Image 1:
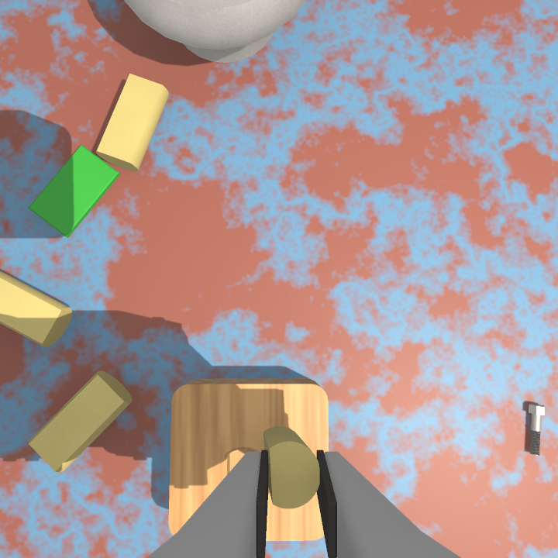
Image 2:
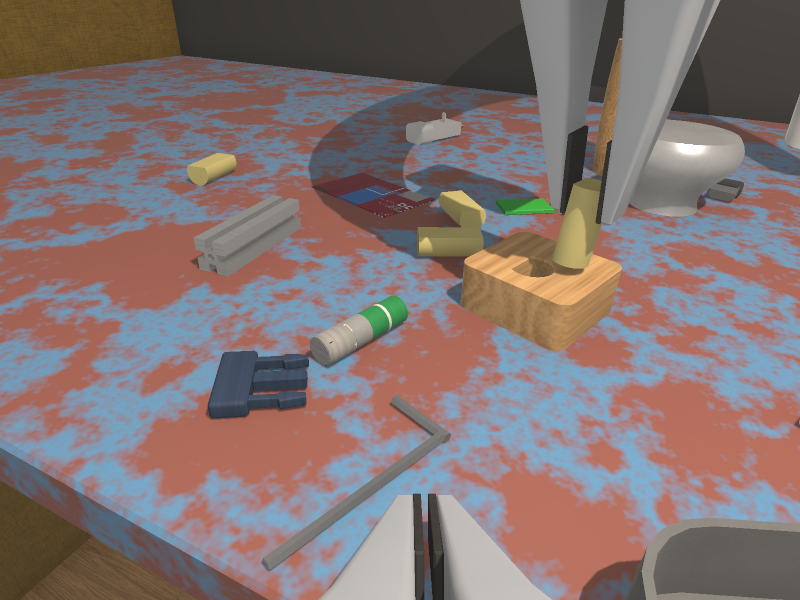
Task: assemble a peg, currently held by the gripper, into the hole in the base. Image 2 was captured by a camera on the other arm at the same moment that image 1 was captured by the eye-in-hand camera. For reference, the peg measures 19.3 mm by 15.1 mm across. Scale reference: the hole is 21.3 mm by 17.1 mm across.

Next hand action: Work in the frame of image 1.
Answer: Tilt the peg's rear end 3.6° left and 3.6° down in the image, pivoting on its tip. Twist it 3.4° clockwise, as seen from its rear end. Move the peg 13.6 mm left and 10.7 mm down in the image. Then guide it straight in.
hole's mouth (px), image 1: (243, 477)
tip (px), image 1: (279, 452)
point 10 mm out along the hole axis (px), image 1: (242, 485)
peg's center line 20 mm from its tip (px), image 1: (283, 462)
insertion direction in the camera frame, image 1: [-0.02, 0.12, 0.99]
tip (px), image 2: (569, 259)
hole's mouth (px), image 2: (532, 266)
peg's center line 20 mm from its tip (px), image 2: (580, 221)
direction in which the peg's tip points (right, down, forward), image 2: [-0.12, 0.85, 0.52]
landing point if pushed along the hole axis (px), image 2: (567, 268)
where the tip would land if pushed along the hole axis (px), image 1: (278, 449)
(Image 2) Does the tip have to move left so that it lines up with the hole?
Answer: yes
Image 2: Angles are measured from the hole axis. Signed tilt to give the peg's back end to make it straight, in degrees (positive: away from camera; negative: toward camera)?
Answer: -1.6°
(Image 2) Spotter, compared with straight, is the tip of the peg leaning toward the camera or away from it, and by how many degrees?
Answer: Toward the camera, 1.6°
